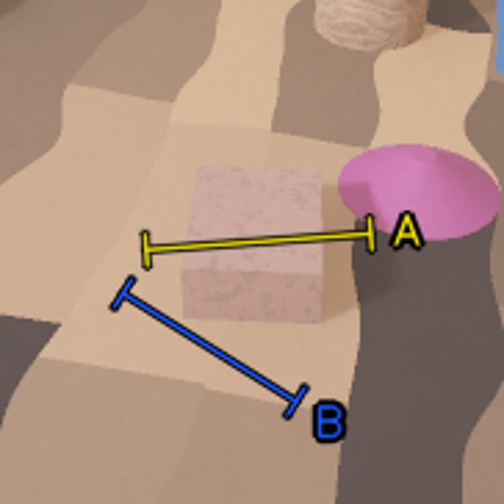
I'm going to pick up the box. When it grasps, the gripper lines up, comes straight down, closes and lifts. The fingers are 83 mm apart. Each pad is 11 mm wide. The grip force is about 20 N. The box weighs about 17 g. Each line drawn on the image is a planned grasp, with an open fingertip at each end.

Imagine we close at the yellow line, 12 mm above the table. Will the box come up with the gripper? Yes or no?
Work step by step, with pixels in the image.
Open fingertips: (146, 249) and (370, 233)
Way in: clear.
The fingers overlap it by 11 mm from their tips.
Width at the pads: 49 mm
Once gripped, the pads press on it about 10° from head-on.
Weight: about 17 g
Center of mass: (255, 240), 1 mm horizontally from the middle of where it's gripped
The pads can hold that.
Answer: Yes
